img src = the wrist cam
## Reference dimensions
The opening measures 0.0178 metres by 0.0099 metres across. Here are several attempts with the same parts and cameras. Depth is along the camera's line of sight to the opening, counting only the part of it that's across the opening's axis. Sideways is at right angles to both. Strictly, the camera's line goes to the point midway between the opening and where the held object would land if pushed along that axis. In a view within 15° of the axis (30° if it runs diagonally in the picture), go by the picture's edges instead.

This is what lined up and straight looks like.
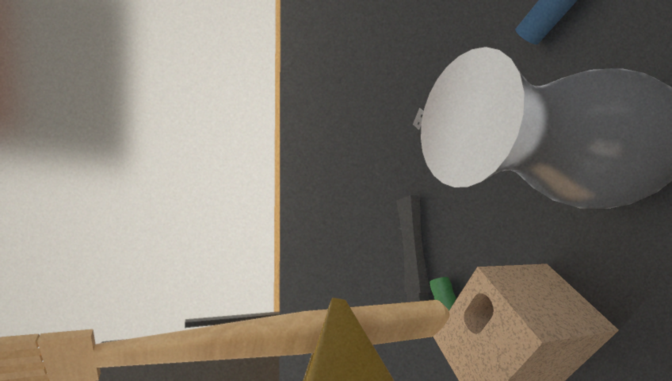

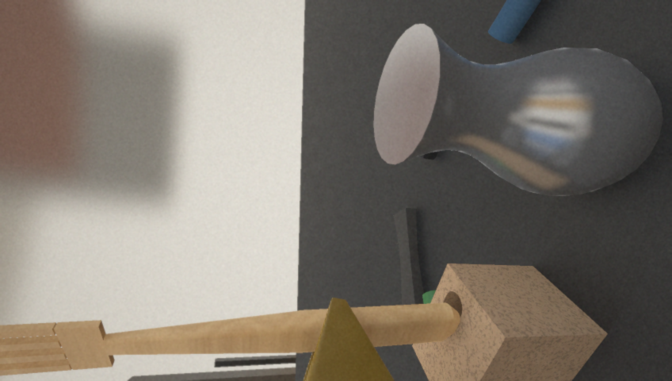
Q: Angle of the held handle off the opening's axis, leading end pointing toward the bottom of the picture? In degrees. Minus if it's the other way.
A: -2
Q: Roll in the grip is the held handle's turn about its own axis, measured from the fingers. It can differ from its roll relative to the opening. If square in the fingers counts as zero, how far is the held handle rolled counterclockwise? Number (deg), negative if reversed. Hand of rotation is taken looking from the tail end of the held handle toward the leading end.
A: 0
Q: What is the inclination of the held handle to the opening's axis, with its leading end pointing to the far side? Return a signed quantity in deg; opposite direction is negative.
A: -4
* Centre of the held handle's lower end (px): (453, 321)
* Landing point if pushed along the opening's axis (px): (455, 321)
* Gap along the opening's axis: 0.5 mm

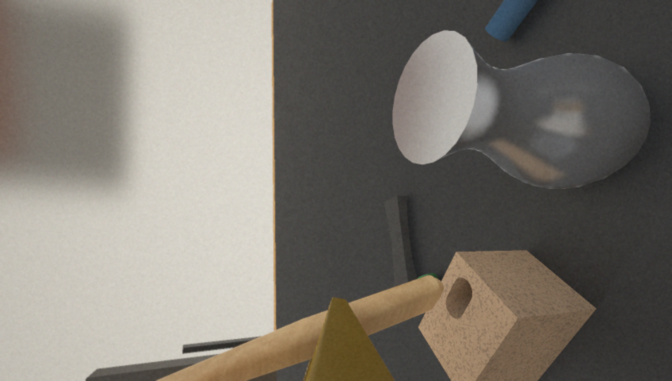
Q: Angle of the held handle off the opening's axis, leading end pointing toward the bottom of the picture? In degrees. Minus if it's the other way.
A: -13
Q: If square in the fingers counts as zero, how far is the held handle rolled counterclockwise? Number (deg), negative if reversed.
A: 1
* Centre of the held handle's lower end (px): (437, 290)
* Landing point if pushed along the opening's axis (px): (460, 288)
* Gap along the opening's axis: 11.2 mm

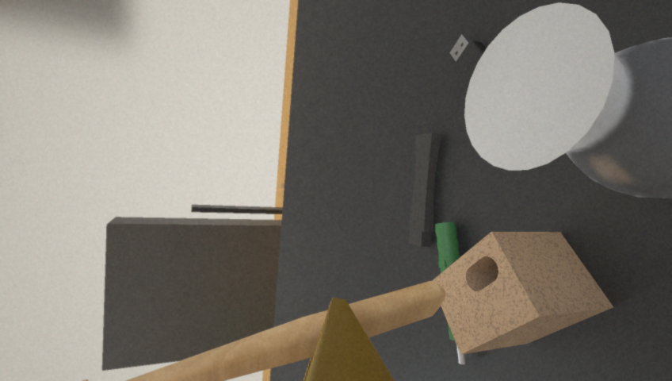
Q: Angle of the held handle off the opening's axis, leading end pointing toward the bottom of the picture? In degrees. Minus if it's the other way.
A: -10
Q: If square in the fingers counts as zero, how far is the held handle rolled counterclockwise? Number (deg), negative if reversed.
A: 0
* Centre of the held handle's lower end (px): (439, 296)
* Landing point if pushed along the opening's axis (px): (481, 292)
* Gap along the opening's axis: 20.4 mm

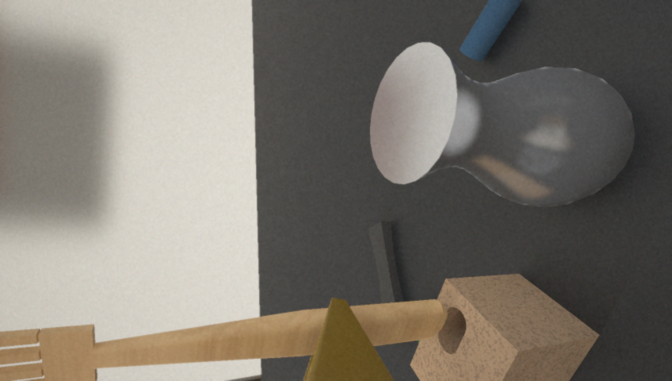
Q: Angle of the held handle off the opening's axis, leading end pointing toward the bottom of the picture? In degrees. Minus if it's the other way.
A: 1
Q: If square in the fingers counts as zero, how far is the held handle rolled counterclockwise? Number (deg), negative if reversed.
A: 8
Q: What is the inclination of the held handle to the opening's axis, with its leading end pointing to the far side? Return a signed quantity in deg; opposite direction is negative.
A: -1
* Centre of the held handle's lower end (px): (440, 317)
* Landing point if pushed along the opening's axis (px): (441, 317)
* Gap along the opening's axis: 0.2 mm

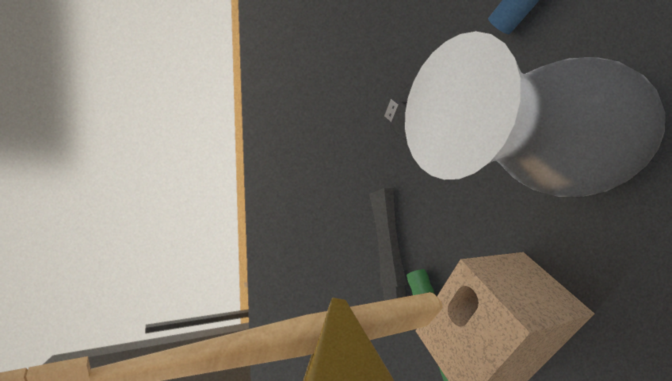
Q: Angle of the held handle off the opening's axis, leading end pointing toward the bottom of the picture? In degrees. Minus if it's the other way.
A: 0
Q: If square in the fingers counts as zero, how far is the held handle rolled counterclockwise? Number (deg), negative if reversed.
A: -5
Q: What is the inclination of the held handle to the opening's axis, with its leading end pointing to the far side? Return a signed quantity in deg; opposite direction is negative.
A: -1
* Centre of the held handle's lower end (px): (434, 308)
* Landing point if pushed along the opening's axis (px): (453, 304)
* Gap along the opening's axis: 9.8 mm

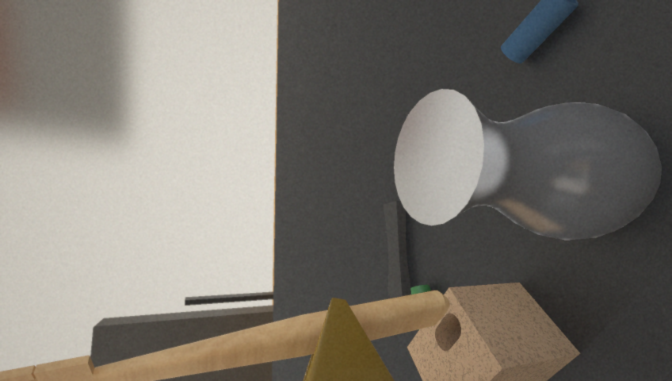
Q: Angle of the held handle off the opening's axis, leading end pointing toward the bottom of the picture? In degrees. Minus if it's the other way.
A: -5
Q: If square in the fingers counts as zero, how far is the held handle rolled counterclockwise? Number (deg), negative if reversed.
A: -2
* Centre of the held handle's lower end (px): (442, 306)
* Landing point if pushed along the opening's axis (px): (463, 304)
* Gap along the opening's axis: 9.9 mm

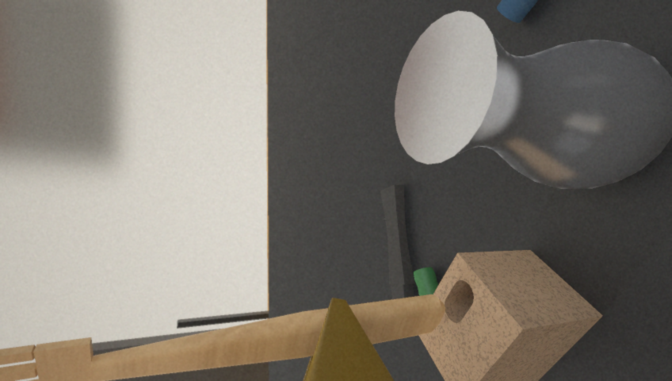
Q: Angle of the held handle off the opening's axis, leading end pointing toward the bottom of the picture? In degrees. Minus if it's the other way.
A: -2
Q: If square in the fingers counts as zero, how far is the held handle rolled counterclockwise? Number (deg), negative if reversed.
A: 8
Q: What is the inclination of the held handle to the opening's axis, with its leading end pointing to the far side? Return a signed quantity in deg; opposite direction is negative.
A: 1
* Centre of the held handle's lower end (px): (438, 312)
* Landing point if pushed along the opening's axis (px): (450, 310)
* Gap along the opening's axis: 5.4 mm
